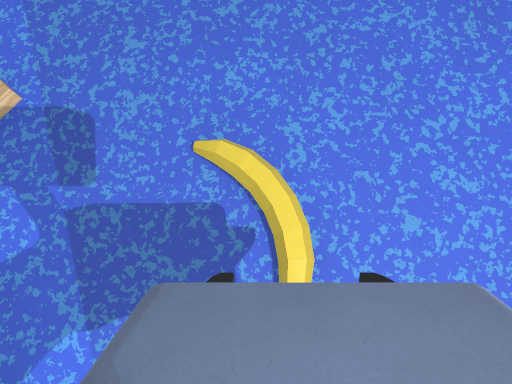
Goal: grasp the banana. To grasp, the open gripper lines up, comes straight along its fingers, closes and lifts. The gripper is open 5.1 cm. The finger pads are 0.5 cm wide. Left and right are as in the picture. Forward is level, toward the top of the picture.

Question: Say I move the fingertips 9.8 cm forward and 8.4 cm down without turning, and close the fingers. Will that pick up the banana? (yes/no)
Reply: no

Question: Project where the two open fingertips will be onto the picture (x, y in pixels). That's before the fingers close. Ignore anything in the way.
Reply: (248, 136) and (321, 135)

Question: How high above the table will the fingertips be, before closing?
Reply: 3.9 cm

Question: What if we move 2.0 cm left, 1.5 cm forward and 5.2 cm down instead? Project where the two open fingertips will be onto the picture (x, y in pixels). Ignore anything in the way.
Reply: (208, 253) and (299, 253)

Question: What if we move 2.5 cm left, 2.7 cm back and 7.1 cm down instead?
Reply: (201, 329) and (289, 329)
